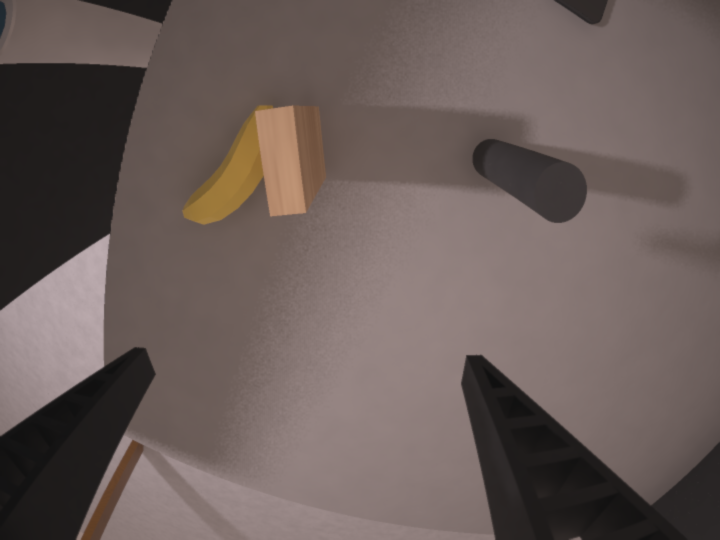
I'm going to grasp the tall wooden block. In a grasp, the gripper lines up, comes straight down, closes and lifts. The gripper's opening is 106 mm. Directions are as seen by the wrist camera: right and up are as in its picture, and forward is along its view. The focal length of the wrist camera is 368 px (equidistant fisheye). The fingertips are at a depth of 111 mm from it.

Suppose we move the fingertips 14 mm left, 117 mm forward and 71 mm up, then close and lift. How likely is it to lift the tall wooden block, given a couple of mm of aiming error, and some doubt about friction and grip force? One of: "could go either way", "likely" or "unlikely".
could go either way

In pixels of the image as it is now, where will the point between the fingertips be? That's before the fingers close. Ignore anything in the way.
[305, 207]

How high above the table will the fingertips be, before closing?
68 mm

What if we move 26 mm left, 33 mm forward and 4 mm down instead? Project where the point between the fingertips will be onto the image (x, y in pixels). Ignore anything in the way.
[246, 357]

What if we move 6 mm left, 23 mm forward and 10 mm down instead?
[290, 379]
